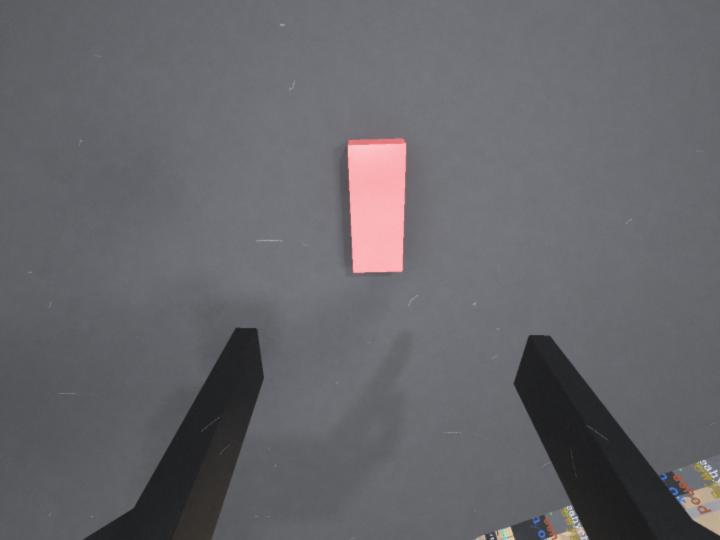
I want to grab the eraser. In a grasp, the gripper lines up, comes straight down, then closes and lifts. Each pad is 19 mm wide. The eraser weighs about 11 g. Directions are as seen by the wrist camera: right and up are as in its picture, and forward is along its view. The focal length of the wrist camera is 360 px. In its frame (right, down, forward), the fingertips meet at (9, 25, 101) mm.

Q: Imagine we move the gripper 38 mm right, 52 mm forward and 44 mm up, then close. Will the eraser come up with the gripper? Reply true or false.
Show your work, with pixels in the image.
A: Open fingertips: (384, 220) and (555, 225)
Their height above the table: 5 mm
Way in: a finger hits the eraser at (371, 205).
Answer: false

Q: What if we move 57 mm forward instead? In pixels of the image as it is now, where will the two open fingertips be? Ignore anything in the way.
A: (296, 324) and (462, 328)

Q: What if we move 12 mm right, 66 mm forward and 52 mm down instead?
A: (325, 432) and (483, 436)

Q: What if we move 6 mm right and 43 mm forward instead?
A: (306, 329) and (489, 333)

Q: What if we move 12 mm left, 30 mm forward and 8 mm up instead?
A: (252, 314) and (452, 319)

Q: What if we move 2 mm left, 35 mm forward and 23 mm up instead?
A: (281, 270) and (474, 275)

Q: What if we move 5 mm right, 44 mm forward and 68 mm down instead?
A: (304, 497) and (485, 500)
